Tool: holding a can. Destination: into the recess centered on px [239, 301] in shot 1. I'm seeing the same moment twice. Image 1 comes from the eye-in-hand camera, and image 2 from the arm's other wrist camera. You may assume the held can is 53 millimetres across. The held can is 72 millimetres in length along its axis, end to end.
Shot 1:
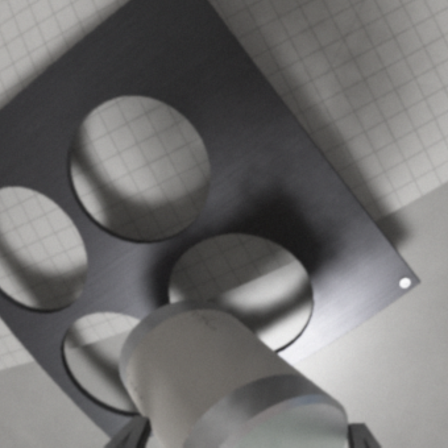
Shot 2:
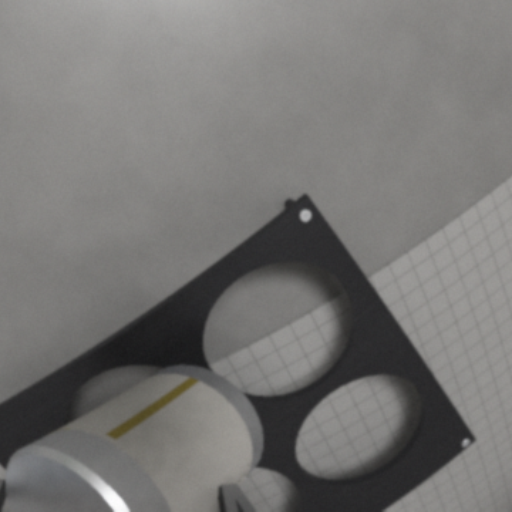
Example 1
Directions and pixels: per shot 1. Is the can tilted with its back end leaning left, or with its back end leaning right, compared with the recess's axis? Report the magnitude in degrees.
Right, 34 degrees

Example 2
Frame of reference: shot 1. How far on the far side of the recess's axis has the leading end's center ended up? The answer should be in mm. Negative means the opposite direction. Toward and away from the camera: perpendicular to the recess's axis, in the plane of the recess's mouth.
21

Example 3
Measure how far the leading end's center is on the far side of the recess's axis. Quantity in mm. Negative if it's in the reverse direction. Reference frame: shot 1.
21

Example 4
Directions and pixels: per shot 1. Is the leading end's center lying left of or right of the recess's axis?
Left

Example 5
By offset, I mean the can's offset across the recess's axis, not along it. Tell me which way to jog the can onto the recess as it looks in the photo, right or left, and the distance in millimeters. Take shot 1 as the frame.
Right, 17 millimeters
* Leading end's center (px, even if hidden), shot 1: (180, 353)
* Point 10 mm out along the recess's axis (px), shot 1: (237, 312)
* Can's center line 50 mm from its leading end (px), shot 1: (244, 426)
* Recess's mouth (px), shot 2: (140, 428)
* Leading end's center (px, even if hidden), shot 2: (199, 425)
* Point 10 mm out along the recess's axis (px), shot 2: (140, 441)
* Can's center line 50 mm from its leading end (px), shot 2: (115, 492)
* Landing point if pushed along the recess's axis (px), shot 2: (195, 397)
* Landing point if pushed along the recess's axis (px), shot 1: (189, 328)
